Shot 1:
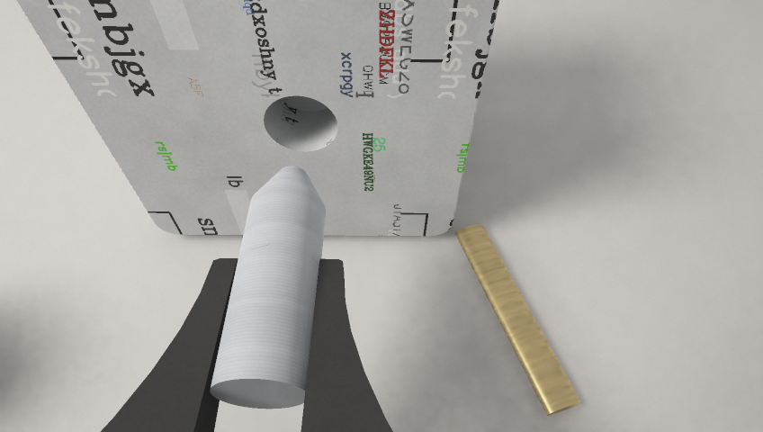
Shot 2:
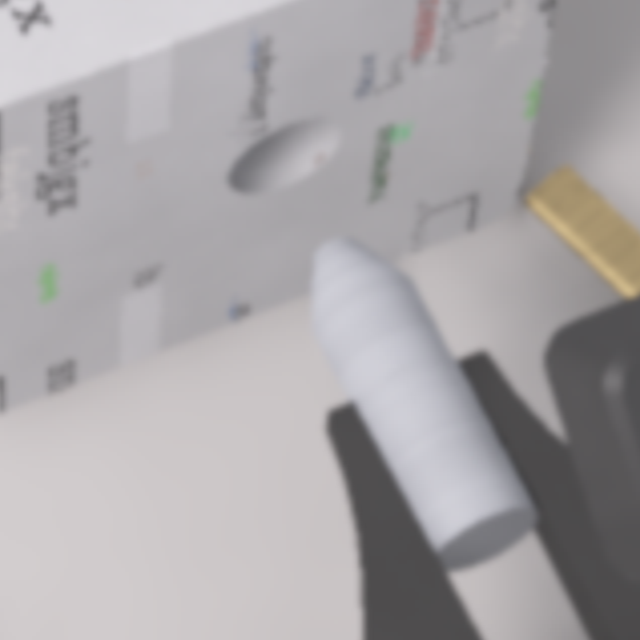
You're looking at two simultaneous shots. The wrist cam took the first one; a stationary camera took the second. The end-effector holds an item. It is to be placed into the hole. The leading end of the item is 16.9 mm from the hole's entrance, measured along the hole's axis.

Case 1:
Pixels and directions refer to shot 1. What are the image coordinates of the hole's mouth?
[301, 125]
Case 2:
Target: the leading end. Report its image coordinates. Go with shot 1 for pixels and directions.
[293, 175]
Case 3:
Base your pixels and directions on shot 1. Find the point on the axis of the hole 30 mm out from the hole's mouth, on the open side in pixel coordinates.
[286, 221]
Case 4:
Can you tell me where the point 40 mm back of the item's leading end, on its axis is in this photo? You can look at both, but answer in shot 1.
[268, 341]
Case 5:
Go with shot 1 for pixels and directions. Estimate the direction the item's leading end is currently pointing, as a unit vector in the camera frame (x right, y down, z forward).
[0.00, -0.80, 0.61]
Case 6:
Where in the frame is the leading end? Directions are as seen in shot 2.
[333, 250]
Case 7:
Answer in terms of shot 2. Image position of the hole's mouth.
[284, 156]
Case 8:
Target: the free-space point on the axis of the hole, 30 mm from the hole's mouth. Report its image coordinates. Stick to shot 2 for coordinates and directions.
[372, 324]
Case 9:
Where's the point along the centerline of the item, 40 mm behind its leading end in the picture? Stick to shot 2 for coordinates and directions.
[455, 483]
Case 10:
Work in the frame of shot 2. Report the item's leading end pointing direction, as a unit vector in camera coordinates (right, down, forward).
[-0.40, -0.74, 0.54]
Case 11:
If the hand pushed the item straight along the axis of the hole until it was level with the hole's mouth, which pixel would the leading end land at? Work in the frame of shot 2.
[284, 156]
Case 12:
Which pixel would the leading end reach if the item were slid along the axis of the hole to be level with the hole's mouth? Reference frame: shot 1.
[301, 125]
